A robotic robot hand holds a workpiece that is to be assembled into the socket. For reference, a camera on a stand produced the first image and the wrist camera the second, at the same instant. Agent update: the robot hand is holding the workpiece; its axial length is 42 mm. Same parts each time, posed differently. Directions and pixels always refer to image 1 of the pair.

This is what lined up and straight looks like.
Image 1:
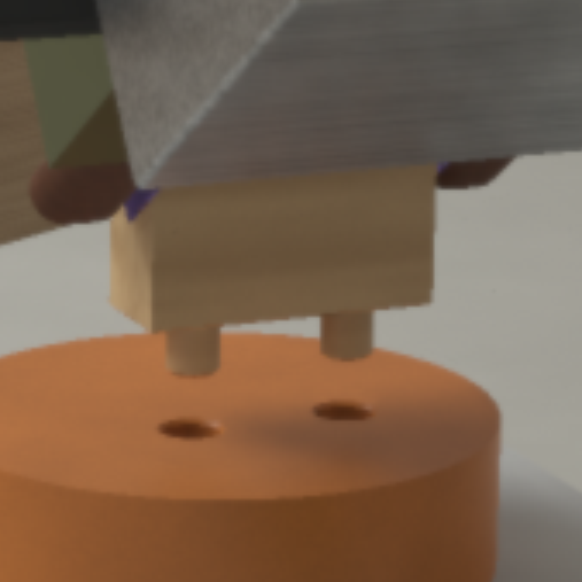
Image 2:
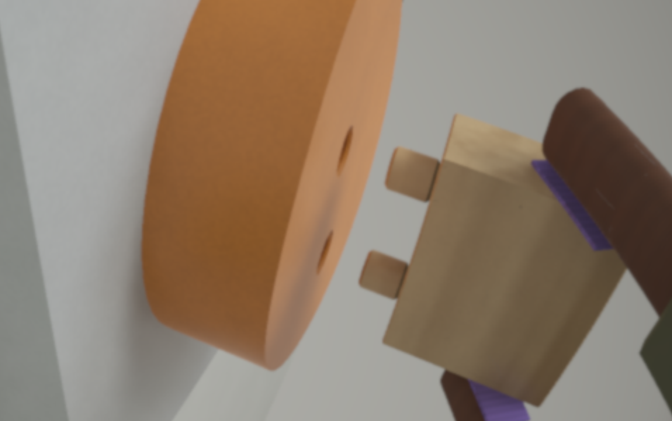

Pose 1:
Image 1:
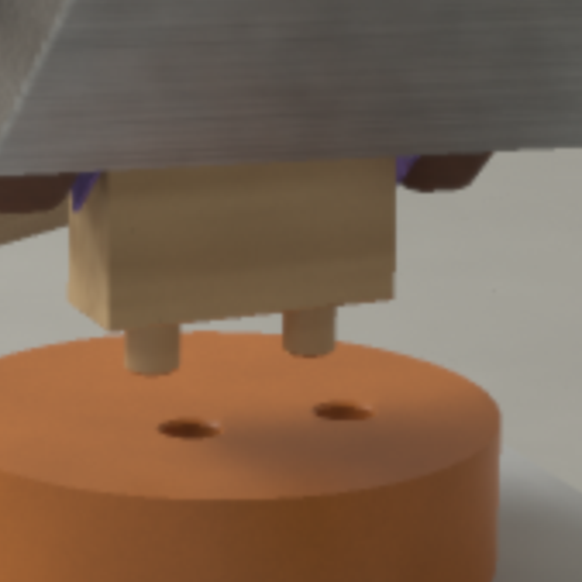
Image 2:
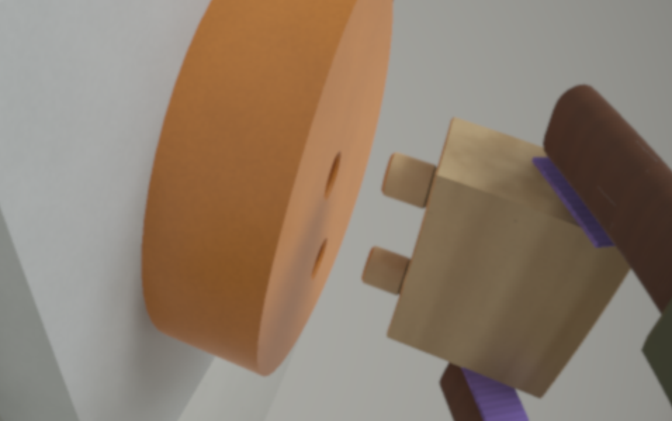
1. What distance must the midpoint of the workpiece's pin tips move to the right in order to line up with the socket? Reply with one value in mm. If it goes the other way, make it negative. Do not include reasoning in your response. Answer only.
5.3
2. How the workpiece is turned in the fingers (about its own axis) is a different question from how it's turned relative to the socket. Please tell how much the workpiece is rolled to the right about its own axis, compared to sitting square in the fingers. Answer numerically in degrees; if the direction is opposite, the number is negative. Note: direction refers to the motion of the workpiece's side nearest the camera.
7
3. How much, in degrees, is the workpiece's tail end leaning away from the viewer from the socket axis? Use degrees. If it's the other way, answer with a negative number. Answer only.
0
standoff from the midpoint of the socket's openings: 9.7 mm

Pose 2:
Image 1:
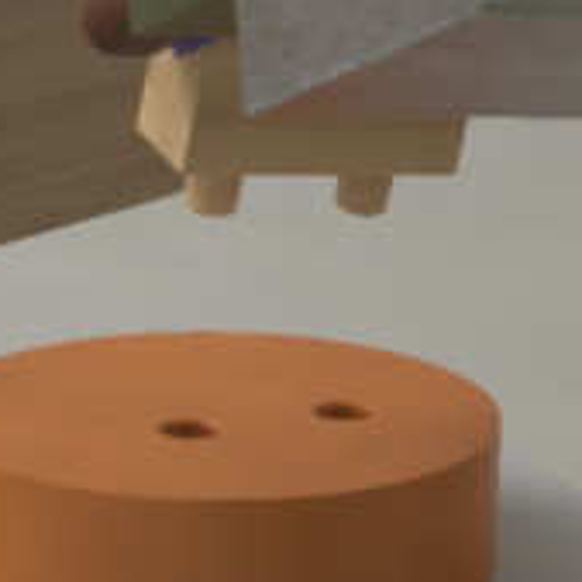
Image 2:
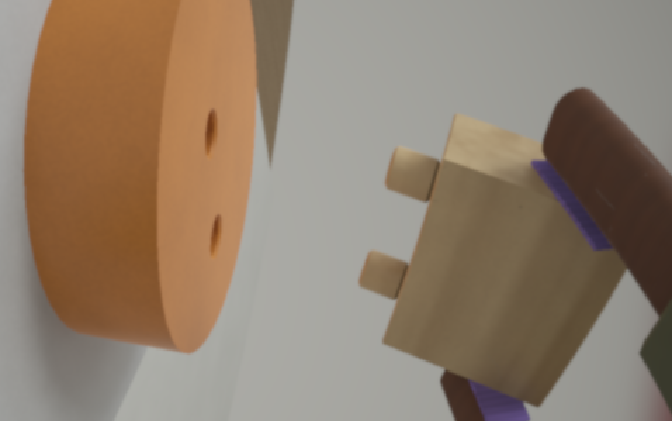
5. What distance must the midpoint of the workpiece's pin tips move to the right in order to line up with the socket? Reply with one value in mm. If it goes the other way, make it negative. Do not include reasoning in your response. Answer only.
-1.5
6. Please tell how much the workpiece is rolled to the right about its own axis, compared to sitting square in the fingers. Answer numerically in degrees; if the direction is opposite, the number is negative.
0
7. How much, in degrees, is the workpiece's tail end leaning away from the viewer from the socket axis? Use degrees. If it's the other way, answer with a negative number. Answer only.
-8
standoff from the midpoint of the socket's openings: 30.7 mm

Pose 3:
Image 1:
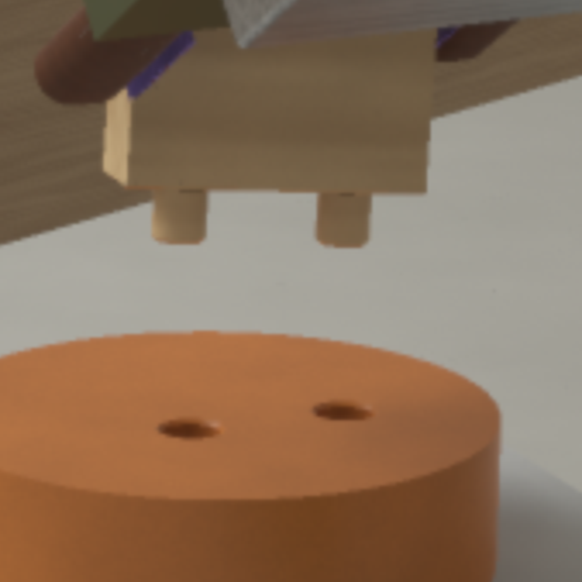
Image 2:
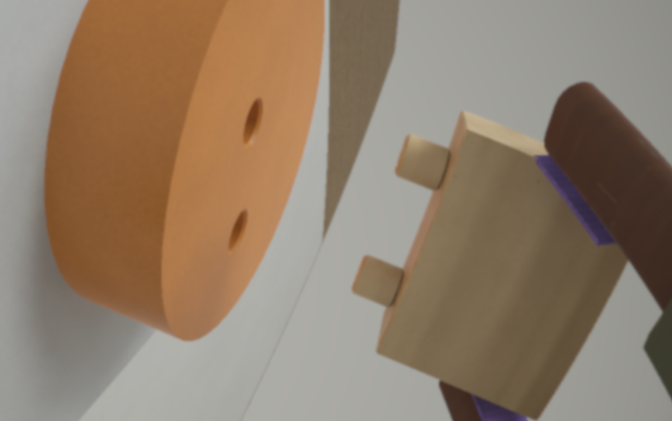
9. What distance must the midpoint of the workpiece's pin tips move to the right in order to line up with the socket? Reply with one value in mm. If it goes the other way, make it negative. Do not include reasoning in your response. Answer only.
1.8
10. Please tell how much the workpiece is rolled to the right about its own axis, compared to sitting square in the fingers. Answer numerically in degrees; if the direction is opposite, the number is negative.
-18
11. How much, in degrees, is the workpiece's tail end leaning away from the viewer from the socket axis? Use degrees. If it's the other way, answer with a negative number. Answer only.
6
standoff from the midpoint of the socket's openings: 25.2 mm

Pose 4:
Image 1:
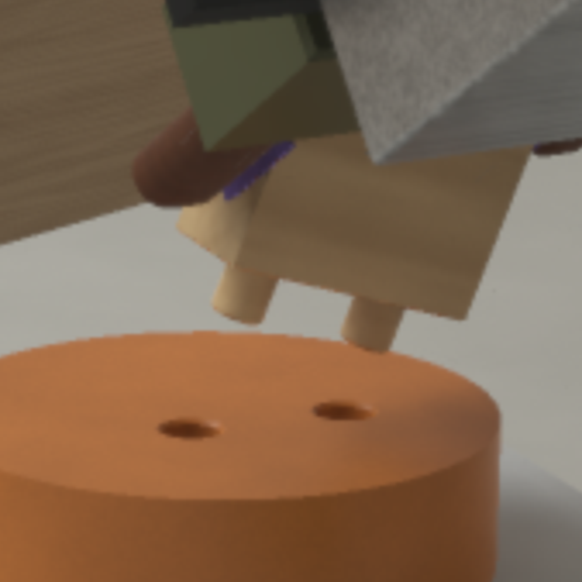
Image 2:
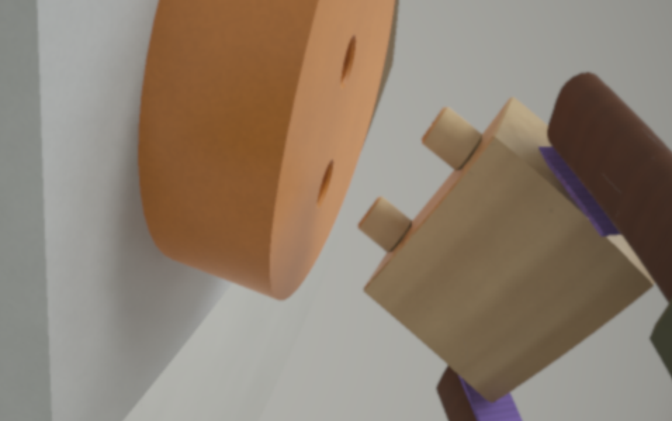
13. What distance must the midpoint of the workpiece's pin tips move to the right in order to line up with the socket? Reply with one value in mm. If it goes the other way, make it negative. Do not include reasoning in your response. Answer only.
-4.0
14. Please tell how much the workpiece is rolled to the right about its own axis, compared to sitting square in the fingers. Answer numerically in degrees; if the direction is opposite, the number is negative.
0
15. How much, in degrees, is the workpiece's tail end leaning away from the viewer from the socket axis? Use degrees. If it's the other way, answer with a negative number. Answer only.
4
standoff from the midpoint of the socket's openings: 12.1 mm

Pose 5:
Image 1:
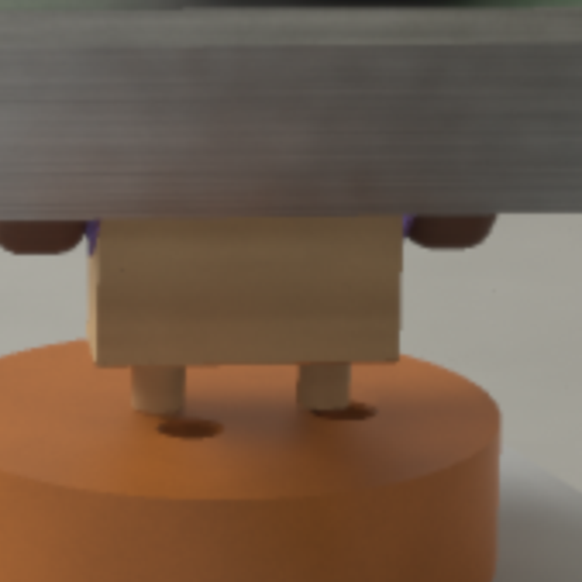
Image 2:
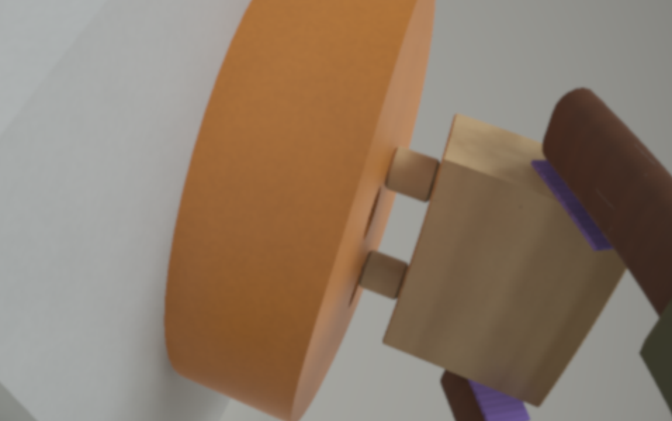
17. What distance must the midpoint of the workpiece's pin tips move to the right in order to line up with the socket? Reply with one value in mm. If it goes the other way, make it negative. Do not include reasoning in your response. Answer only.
3.9
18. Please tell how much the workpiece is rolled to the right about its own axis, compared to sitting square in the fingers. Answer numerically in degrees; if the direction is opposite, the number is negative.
0
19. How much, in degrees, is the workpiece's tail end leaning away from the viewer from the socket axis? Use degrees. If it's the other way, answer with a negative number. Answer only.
0
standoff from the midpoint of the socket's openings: 0.2 mm
